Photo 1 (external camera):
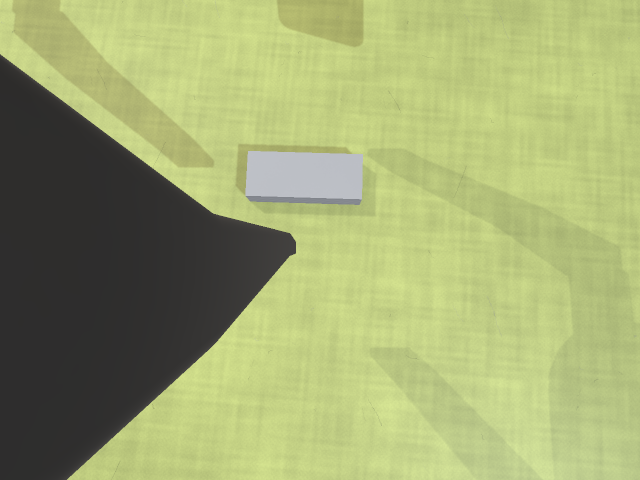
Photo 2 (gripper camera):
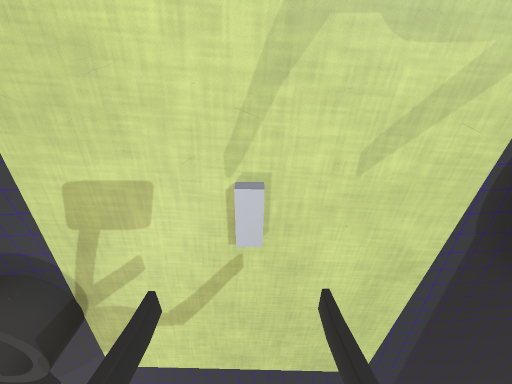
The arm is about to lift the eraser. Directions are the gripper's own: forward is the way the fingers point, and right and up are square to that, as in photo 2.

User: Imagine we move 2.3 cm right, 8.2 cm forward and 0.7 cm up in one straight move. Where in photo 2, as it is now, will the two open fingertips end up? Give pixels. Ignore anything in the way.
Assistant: (219, 209) and (322, 208)

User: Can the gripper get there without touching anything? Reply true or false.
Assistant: false

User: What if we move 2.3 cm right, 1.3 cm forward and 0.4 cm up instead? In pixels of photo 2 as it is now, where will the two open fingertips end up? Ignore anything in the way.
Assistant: (203, 277) and (352, 274)

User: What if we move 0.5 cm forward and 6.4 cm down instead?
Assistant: (181, 352) and (306, 350)

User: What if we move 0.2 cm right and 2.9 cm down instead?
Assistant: (173, 331) and (317, 329)

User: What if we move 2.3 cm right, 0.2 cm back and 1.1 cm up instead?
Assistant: (197, 292) and (368, 289)

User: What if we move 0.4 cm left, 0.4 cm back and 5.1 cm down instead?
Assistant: (168, 358) and (305, 356)

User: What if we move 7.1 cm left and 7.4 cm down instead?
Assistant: (83, 368) and (207, 367)

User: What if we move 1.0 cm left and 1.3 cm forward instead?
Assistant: (150, 282) and (297, 279)
